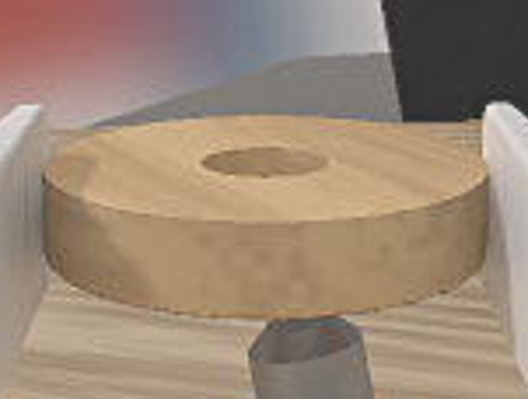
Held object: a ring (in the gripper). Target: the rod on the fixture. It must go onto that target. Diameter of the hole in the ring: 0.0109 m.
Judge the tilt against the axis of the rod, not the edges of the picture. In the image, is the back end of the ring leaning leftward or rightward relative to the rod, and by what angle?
Rightward, 11°
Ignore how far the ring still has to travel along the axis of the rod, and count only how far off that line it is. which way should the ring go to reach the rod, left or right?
right
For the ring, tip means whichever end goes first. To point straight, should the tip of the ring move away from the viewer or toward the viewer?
toward
